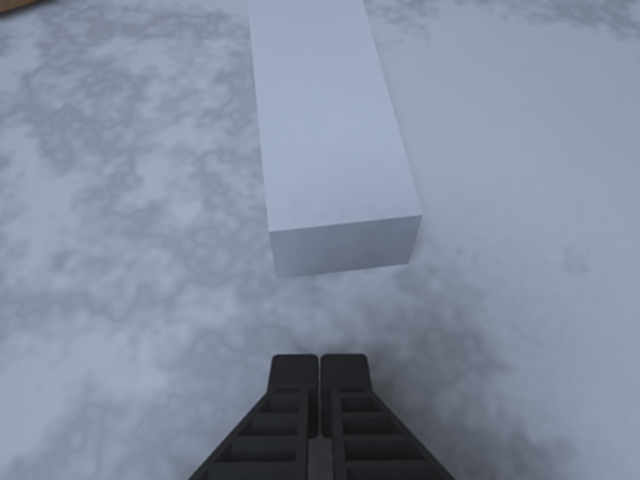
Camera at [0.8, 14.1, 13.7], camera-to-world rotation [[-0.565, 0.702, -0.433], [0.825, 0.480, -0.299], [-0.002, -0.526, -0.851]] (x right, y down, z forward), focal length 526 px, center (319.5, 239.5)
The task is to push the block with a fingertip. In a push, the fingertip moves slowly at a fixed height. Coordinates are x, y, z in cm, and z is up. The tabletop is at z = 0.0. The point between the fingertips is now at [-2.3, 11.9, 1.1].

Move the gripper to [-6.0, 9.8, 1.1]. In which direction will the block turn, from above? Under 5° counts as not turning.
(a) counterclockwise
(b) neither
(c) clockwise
b

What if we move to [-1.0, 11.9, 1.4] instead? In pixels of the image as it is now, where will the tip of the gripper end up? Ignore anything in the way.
[284, 425]

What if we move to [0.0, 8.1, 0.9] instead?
[137, 372]
